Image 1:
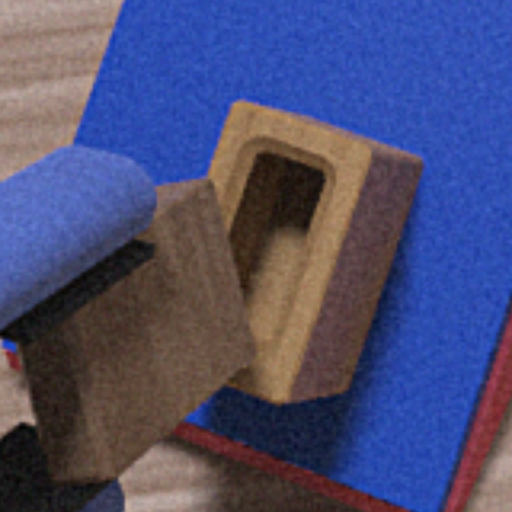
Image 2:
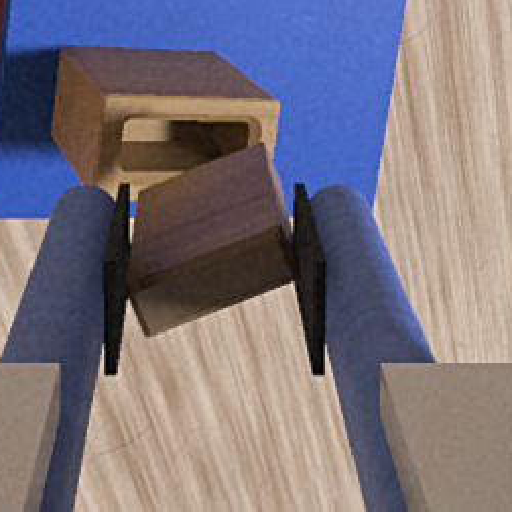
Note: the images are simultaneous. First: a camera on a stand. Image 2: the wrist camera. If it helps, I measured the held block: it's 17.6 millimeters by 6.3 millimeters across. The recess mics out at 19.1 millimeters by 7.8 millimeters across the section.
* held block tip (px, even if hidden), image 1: [209, 268]
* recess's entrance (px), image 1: [258, 250]
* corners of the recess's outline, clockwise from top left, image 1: [254, 146], [325, 172], [261, 356], [191, 328]
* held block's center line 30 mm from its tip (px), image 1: [64, 379]
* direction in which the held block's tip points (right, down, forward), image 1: [0.36, -0.13, 0.93]
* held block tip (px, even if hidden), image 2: [209, 185]
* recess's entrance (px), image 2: [188, 150]
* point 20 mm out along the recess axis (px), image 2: [240, 205]
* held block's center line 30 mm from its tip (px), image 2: [212, 277]
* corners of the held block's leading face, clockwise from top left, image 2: [142, 190], [261, 143], [276, 180], [158, 227]
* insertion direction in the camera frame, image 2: [-0.33, -0.20, 0.92]
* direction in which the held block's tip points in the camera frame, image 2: [0.00, -0.13, 0.99]
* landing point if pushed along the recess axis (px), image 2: [175, 148]
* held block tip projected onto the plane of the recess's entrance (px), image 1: [249, 268]

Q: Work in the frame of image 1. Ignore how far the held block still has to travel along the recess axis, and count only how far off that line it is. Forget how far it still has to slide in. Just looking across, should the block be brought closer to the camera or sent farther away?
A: closer

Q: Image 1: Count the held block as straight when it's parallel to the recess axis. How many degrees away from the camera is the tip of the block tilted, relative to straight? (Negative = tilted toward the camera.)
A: -8.2°

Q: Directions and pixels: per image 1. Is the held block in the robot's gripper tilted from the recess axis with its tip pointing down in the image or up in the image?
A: up

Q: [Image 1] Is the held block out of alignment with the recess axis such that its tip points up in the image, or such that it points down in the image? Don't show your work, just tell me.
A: up

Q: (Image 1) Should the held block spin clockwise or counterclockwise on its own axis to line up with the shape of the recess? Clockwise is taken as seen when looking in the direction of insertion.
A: clockwise

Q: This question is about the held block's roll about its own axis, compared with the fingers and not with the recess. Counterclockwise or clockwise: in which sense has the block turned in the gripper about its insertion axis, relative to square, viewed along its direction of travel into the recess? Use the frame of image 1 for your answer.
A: Counterclockwise

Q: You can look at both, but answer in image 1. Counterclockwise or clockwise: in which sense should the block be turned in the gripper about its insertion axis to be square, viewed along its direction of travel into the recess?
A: Clockwise

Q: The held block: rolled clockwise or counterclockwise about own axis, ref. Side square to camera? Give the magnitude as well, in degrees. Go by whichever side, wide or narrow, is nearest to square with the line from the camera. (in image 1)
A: clockwise, 25.0°

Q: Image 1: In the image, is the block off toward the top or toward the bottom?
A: Bottom

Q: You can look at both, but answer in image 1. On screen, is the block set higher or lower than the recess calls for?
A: lower

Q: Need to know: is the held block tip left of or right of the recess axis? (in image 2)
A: left

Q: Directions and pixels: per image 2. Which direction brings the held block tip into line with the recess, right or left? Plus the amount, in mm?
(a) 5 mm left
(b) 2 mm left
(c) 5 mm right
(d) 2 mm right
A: d
